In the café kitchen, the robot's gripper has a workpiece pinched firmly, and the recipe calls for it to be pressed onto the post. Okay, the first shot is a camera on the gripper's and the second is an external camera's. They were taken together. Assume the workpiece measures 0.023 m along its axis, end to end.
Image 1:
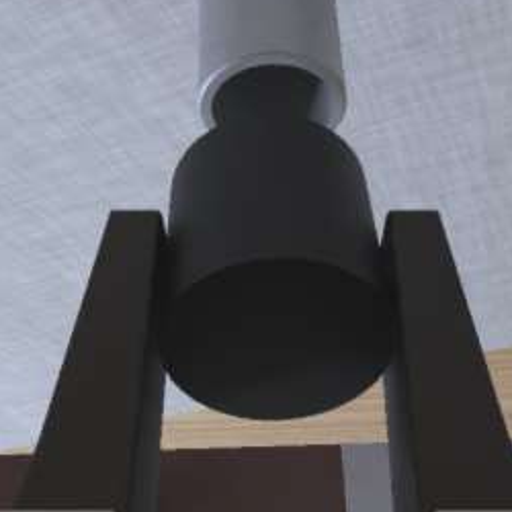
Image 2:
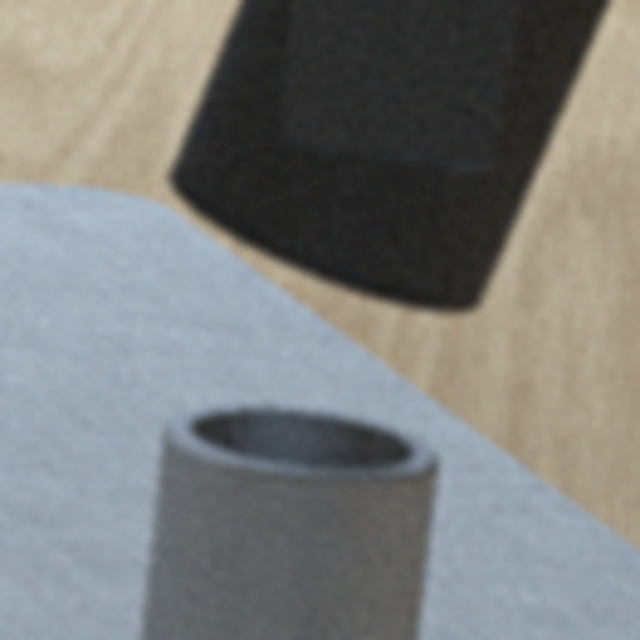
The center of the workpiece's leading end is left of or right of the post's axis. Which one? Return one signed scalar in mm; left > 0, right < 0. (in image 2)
0.1
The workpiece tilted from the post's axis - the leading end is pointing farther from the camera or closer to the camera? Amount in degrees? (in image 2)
0°
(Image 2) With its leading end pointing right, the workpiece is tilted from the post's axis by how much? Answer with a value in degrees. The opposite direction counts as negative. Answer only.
-16
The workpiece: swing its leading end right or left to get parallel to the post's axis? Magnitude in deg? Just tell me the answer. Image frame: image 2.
16° right
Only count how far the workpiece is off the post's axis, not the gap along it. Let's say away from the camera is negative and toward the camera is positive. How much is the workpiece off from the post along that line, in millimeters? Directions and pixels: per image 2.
-0.9 mm
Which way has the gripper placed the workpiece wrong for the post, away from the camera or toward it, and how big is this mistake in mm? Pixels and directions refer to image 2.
Away from the camera, 0.9 mm.
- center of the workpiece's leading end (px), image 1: [268, 196]
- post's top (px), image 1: [272, 109]
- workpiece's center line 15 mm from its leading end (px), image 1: [274, 289]
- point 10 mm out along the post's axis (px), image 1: [275, 175]
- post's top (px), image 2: [301, 439]
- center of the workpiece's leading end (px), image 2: [322, 242]
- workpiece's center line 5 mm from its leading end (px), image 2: [352, 171]
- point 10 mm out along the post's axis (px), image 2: [319, 289]
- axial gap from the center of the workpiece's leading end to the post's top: 12.9 mm
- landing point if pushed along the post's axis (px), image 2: [300, 435]
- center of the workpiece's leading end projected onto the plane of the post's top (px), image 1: [264, 110]
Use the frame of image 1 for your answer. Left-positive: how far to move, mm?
-0.9 mm
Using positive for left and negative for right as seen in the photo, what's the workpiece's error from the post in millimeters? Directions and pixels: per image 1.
+0.9 mm
